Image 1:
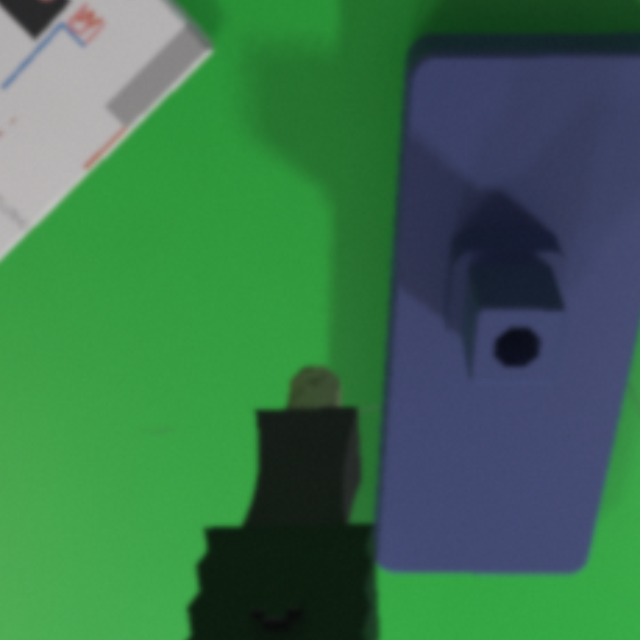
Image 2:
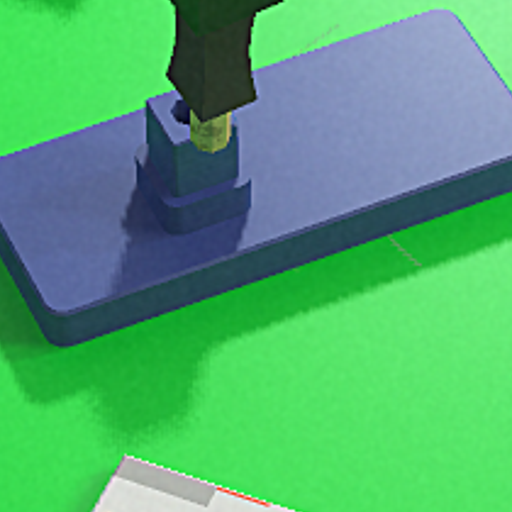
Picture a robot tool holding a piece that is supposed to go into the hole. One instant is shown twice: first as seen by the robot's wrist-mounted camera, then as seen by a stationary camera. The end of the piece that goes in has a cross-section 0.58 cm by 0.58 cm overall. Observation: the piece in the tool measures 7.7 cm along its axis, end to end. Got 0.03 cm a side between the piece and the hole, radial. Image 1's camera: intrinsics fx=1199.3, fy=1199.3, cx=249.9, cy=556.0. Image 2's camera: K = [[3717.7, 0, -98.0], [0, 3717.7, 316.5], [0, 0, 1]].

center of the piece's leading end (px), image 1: (315, 386)
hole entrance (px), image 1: (517, 347)
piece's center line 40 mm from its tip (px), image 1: (290, 618)
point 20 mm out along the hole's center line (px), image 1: (538, 428)
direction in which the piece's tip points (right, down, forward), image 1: [0.10, -0.65, 0.75]
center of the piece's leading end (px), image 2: (210, 137)
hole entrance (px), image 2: (191, 110)
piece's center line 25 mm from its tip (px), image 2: (212, 30)
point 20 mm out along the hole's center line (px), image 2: (188, 25)
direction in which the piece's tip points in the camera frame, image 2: [0.05, 0.61, 0.79]
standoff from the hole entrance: 24 mm
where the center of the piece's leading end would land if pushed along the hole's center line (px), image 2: (212, 241)
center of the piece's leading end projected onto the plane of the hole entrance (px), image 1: (315, 289)

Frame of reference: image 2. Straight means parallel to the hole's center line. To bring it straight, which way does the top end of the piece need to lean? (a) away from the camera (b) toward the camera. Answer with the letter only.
a

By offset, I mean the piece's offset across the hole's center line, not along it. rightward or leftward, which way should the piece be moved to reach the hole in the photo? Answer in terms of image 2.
leftward

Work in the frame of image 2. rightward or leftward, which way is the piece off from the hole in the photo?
rightward

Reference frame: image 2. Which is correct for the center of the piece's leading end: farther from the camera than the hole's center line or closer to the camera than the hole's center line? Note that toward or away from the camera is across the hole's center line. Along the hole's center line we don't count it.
closer

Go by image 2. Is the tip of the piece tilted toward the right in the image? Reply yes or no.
no

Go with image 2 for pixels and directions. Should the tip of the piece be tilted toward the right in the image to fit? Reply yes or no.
yes

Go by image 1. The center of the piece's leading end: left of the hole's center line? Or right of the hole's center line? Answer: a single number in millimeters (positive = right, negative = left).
-26
